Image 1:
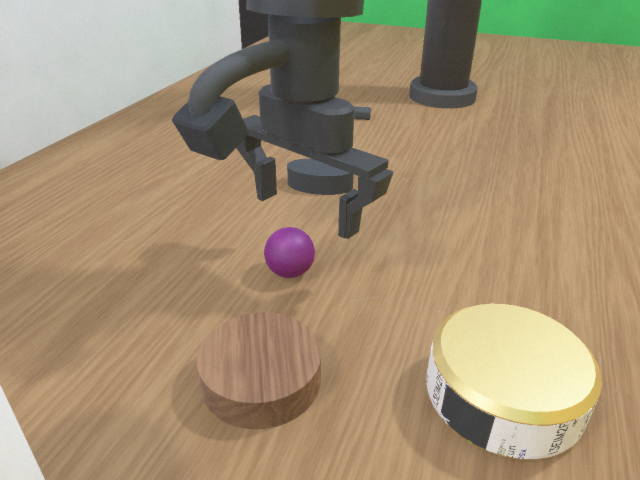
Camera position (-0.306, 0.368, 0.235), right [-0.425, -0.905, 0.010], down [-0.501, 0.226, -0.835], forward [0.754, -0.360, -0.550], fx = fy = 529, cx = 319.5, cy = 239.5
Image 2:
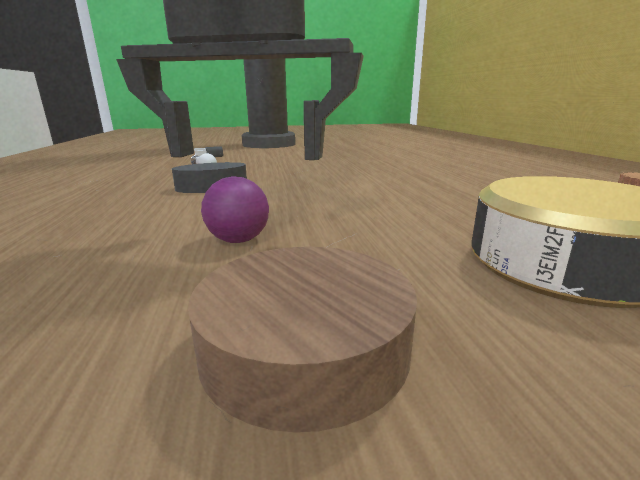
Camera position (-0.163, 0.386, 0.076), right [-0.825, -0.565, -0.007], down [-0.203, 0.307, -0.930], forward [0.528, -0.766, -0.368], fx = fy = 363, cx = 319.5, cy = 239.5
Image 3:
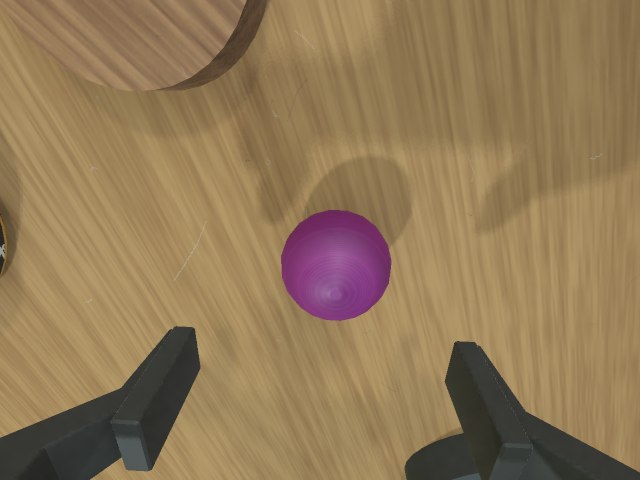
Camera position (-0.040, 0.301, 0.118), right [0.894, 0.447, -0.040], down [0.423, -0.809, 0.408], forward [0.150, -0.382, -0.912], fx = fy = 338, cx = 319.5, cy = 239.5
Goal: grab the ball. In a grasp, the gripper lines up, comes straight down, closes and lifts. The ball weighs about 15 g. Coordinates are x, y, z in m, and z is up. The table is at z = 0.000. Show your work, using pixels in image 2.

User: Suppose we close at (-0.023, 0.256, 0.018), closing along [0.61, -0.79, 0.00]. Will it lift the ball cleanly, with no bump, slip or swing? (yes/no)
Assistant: Open fingertips: (251, 197) and (232, 238)
Their height above the table: 0.018 m
Way in: clear.
The fingers overlap it by 0.019 m from their tips.
Width at the pads: 0.036 m
Once gripped, the pads press on it about 5° from head-on.
Weight: about 15 g
Center of mass: (235, 210), 0.005 m horizontally from the middle of where it's gripped
The pads can hold that.
Answer: yes
